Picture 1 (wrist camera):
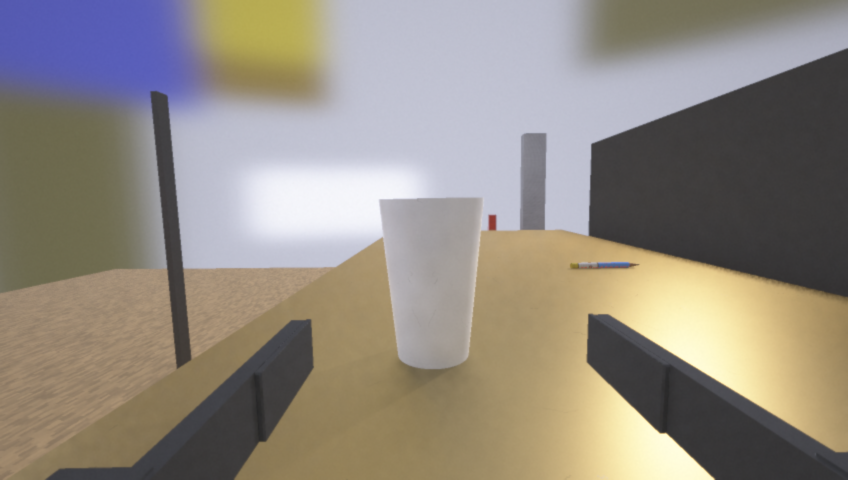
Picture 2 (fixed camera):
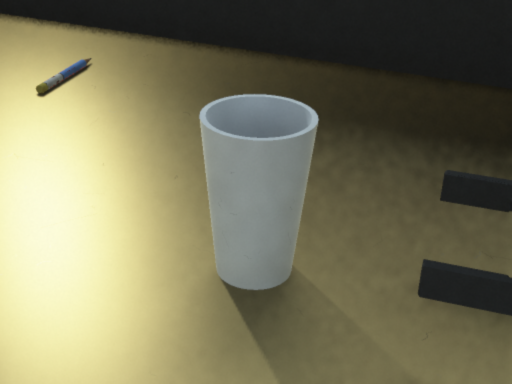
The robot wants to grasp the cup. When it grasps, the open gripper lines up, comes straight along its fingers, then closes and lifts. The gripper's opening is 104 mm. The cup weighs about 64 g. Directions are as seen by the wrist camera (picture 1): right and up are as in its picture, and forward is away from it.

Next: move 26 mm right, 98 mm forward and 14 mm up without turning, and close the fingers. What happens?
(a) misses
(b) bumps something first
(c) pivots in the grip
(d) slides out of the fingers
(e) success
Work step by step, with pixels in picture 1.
Open fingertips: (399, 278) and (558, 275)
Their height above the table: 54 mm
Way in: a finger hits the cup at (397, 268).
Answer: b

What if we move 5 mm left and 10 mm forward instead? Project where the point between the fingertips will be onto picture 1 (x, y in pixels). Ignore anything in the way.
(435, 333)

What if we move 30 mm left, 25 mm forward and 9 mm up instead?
(378, 305)

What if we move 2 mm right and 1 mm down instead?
(455, 342)
